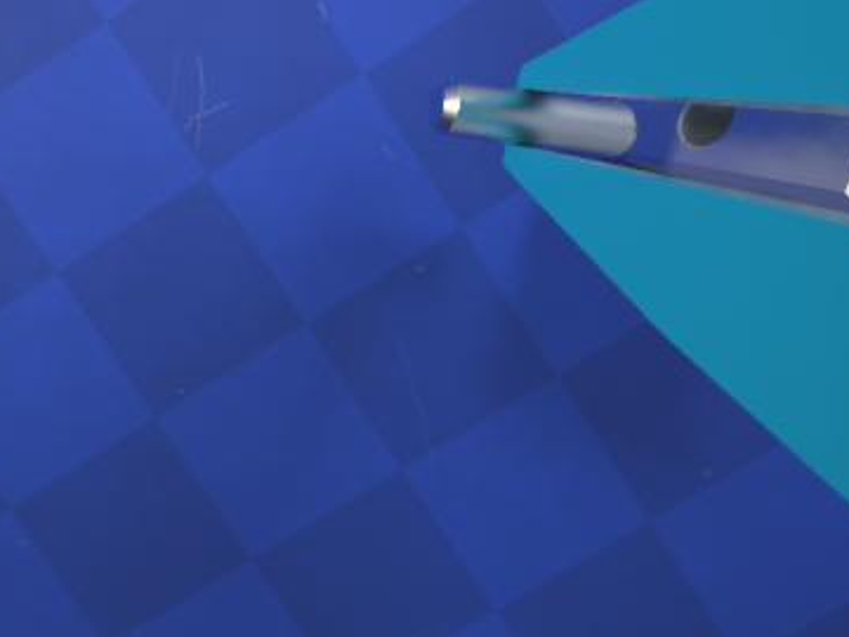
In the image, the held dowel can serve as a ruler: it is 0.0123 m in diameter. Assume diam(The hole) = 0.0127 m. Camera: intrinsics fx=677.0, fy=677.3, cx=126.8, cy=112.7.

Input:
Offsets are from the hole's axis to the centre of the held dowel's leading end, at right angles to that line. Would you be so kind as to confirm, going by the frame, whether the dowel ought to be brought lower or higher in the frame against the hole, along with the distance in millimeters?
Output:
Higher, 8 mm
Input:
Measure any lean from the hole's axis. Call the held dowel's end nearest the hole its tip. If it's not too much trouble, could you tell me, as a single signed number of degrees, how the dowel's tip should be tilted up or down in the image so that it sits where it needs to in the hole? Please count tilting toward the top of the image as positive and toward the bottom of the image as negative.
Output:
-9°
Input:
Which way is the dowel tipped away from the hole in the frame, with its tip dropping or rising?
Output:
rising
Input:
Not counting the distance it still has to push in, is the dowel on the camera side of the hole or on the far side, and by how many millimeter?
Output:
On the camera side, 3 mm.
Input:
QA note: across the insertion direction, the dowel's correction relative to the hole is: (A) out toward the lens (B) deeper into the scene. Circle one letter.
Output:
B
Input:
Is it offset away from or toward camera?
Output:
Toward
